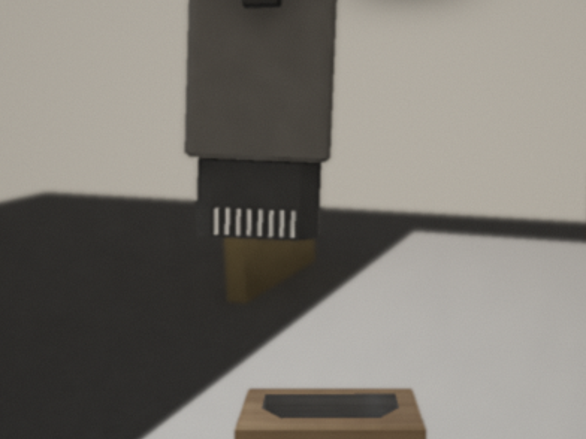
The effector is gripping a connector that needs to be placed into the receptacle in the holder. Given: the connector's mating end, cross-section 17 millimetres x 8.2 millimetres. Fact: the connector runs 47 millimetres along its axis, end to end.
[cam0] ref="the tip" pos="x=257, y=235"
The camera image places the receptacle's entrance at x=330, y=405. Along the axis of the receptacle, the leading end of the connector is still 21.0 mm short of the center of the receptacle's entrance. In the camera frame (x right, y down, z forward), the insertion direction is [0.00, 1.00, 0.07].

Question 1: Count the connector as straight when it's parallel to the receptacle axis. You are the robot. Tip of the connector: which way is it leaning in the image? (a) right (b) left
b
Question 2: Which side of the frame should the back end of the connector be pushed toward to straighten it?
Left
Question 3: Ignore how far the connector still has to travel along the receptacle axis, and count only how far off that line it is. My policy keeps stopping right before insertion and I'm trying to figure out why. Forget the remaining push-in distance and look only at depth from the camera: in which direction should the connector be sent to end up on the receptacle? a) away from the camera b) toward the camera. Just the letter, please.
b
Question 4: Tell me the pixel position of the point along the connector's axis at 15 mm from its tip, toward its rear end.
x=261, y=128
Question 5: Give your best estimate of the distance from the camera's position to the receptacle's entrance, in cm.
9.6 cm
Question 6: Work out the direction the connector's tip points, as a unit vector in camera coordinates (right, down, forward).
[-0.04, 1.00, 0.07]
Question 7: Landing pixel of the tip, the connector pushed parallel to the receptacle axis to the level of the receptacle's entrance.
x=258, y=382
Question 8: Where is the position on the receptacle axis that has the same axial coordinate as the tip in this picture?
x=330, y=244
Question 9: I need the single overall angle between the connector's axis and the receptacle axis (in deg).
2
